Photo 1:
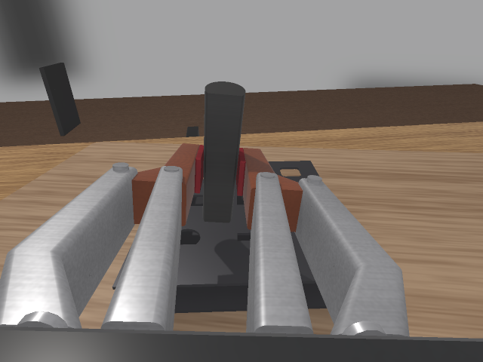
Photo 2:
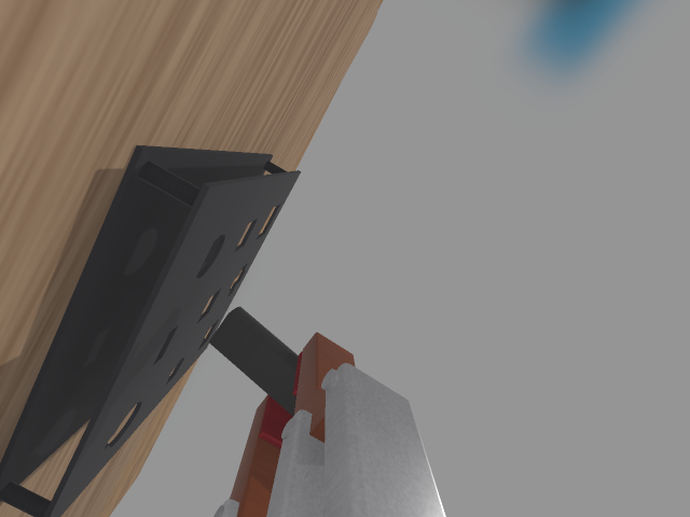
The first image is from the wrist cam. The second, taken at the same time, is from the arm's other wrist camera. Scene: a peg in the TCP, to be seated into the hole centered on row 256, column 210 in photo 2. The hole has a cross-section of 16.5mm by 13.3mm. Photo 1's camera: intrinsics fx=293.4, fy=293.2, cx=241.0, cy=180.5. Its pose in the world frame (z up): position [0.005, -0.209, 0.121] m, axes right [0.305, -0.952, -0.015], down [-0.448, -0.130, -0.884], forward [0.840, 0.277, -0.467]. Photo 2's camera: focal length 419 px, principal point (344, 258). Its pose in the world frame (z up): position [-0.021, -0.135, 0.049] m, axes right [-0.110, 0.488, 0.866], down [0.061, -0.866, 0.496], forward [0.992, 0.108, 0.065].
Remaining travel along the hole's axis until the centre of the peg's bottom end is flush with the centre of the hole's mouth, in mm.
14 mm
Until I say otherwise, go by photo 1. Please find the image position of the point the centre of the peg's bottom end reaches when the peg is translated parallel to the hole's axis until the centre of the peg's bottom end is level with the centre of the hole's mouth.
(218, 237)
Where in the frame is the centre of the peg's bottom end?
(217, 216)
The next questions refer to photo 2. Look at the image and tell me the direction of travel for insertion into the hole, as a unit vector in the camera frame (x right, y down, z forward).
[-0.87, -0.50, -0.07]
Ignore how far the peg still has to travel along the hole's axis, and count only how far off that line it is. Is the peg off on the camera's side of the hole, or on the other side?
the other side
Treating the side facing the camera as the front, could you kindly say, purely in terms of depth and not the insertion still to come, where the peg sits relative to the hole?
Behind it
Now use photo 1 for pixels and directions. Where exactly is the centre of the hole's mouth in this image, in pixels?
(184, 238)
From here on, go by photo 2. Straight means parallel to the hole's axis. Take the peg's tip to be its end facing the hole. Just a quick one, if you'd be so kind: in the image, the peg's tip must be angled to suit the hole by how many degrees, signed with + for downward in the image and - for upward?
+10.8°
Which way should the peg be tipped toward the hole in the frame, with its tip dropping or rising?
dropping
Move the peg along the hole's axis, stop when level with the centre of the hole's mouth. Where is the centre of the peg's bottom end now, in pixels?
(186, 303)
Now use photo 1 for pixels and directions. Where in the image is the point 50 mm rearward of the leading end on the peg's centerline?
(222, 132)
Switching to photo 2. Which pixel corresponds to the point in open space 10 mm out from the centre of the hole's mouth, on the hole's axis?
(238, 272)
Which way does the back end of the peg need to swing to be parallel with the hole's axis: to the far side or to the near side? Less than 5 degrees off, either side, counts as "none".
far side
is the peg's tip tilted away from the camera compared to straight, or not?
yes
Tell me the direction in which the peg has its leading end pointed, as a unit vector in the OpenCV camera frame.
[-0.78, -0.62, 0.12]
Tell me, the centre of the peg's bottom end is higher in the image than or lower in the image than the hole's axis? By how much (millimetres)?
lower, 16 mm
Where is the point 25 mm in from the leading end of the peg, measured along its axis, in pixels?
(283, 374)
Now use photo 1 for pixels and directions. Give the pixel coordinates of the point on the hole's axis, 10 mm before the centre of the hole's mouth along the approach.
(182, 223)
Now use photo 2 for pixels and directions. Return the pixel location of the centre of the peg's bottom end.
(225, 324)
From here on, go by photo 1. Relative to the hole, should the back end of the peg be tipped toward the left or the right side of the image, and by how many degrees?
Toward the left side, 4.0 degrees
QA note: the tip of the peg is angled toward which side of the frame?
Left
